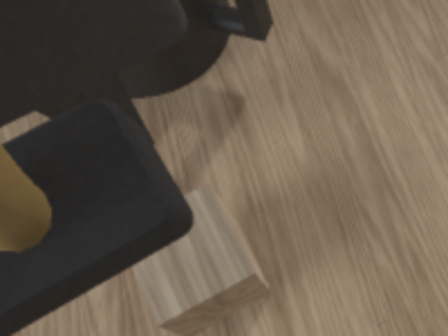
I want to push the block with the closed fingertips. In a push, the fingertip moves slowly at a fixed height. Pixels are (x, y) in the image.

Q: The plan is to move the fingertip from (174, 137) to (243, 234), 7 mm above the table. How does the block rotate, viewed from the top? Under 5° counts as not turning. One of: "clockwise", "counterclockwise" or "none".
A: clockwise
